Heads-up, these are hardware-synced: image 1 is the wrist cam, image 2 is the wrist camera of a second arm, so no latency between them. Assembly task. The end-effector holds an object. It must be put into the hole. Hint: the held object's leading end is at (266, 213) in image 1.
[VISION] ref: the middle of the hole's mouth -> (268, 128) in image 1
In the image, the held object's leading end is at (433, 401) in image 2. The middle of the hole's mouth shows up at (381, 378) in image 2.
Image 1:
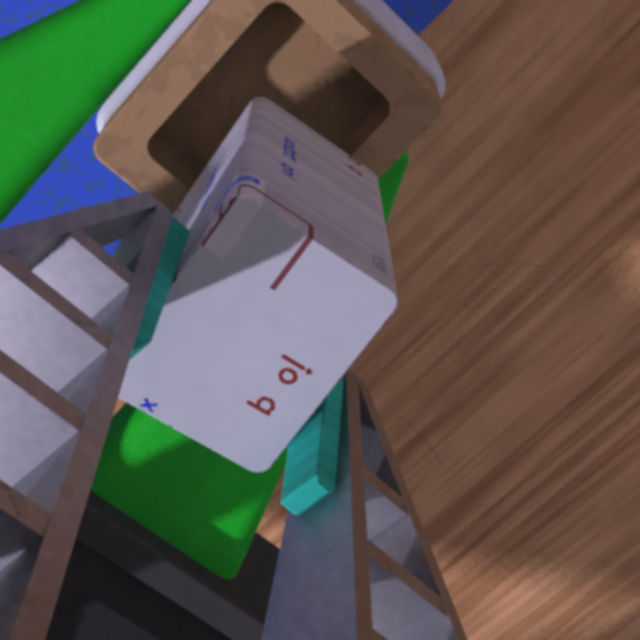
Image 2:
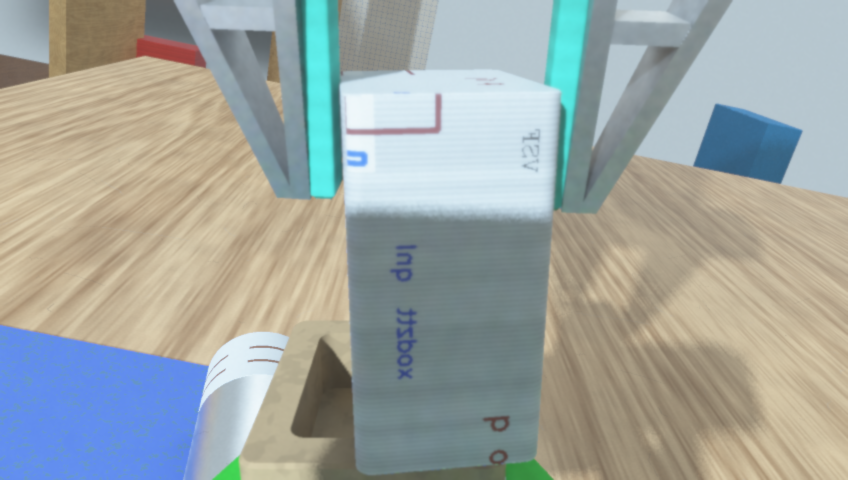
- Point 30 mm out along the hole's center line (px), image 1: (257, 212)
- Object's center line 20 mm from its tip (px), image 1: (258, 276)
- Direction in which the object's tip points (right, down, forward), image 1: [-0.08, -0.45, 0.89]
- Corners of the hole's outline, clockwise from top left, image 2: (321, 333), (452, 333), (461, 438), (287, 438)
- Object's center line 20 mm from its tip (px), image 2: (433, 236)
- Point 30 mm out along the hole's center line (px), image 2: (375, 143)
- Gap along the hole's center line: 1.7 mm
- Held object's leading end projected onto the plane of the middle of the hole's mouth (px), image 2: (432, 413)
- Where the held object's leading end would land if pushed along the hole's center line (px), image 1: (266, 208)
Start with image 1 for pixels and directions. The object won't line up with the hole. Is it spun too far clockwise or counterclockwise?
It's spun 7.4° too far counterclockwise.
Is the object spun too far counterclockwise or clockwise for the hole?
Counterclockwise
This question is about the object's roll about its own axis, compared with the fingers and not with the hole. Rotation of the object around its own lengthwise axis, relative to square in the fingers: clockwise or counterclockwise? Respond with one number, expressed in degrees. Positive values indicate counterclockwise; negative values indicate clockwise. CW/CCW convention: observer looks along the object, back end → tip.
10.7
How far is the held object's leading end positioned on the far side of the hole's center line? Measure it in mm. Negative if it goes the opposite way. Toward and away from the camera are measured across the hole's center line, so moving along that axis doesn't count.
10.1
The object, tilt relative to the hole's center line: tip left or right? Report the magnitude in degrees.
0.0 degrees
